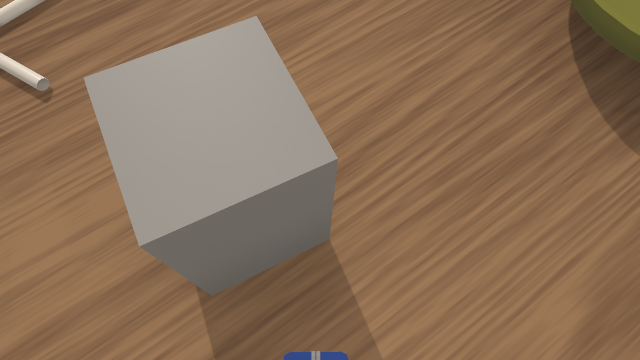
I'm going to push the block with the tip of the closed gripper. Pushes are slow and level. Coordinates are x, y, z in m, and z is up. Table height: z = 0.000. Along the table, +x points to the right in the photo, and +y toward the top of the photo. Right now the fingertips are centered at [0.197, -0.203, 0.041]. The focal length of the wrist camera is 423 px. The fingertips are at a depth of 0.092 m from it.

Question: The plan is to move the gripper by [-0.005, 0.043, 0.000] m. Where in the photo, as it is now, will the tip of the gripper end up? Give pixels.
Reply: [295, 179]

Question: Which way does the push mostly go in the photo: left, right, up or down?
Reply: up

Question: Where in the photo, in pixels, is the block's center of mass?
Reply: [231, 174]

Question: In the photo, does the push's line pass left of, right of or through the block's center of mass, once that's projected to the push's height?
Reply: Right of it

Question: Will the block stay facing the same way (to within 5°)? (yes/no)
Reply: no
